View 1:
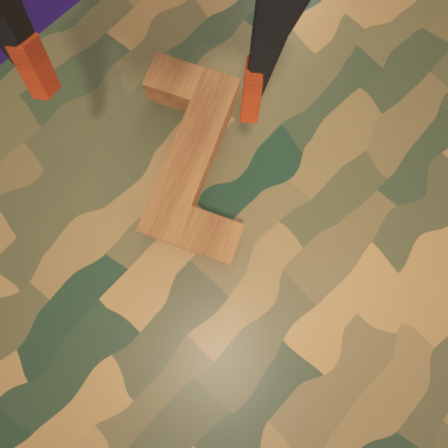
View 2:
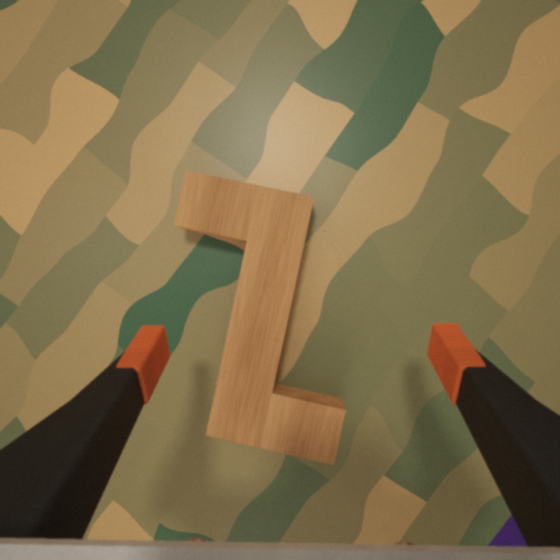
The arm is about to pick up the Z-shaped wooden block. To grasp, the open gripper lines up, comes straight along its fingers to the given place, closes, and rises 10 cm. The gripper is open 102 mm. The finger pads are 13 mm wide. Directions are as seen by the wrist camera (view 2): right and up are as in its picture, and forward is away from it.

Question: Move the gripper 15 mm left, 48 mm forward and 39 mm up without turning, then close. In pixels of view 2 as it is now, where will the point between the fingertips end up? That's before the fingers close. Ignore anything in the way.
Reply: (264, 251)

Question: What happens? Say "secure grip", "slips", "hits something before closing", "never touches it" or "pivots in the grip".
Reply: secure grip

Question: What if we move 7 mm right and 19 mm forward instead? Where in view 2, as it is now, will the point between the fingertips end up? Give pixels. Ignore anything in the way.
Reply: (310, 333)

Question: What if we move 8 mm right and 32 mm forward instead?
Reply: (310, 329)

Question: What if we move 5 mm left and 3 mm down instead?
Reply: (282, 348)

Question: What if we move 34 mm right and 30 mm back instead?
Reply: (408, 356)

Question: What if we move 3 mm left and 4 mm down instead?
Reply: (288, 351)
